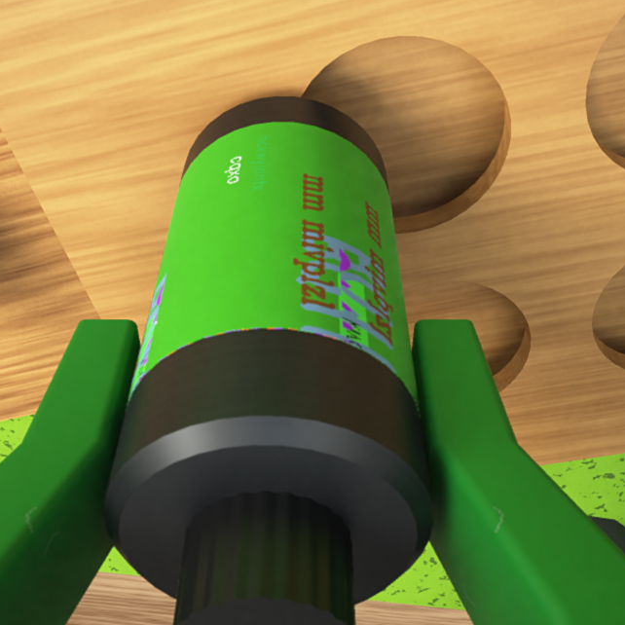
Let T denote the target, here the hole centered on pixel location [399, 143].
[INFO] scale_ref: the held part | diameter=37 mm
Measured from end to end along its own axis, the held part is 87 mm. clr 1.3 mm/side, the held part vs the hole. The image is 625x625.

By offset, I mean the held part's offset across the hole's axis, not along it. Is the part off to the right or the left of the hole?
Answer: It's off to the left.
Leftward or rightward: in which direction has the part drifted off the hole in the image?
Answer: Leftward
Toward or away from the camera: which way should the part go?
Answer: Toward the camera
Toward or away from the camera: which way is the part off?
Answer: Away from the camera
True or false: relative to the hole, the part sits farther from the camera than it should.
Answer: True
